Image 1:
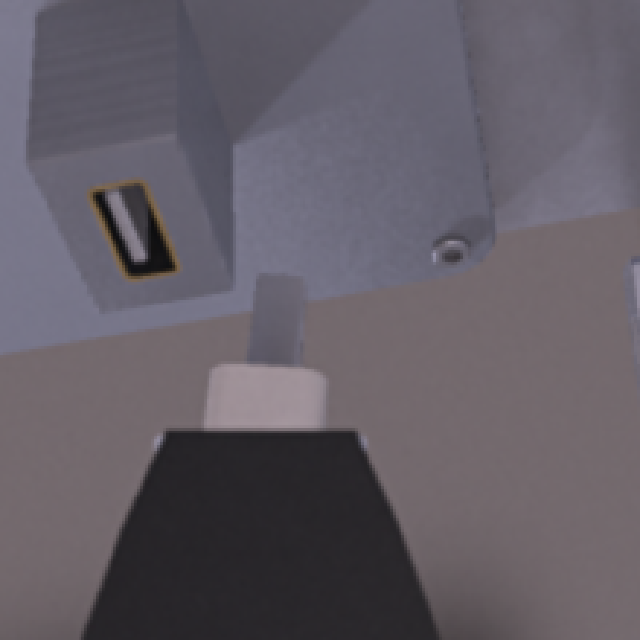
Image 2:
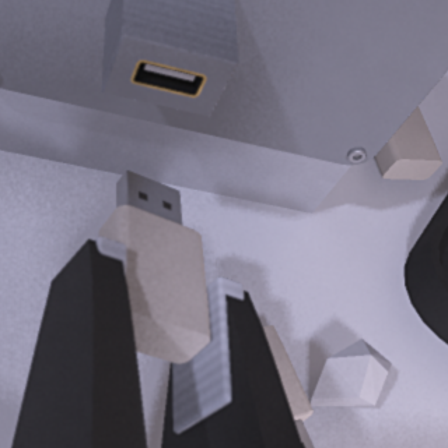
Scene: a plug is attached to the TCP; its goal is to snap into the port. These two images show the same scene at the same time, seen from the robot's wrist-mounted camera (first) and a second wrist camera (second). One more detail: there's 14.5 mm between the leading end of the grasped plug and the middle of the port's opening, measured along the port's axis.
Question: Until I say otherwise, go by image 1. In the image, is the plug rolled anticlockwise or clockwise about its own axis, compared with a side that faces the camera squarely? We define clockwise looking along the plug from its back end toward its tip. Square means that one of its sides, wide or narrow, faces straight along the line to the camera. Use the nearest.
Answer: anticlockwise

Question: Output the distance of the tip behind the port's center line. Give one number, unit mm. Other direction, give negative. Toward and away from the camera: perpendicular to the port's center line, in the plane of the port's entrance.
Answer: -4.2

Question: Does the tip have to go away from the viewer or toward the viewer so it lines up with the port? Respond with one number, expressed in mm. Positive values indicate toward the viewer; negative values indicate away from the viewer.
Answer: -4.2

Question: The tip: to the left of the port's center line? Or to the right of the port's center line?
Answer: right

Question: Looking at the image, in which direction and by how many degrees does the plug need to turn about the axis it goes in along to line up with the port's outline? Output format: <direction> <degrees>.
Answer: counterclockwise 13

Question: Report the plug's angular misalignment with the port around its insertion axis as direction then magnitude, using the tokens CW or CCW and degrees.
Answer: CW 13
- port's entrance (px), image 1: (135, 232)
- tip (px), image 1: (281, 316)
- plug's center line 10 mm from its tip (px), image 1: (271, 404)
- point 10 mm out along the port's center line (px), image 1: (133, 309)
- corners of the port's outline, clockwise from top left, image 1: (90, 191), (141, 181), (177, 270), (129, 279)
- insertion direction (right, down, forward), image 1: [-0.02, -0.85, 0.52]
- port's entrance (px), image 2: (168, 79)
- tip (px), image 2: (148, 187)
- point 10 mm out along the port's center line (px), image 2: (168, 118)
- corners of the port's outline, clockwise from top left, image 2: (140, 61), (205, 76), (195, 96), (132, 81)
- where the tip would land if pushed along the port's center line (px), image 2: (148, 130)
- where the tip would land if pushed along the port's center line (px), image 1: (277, 201)
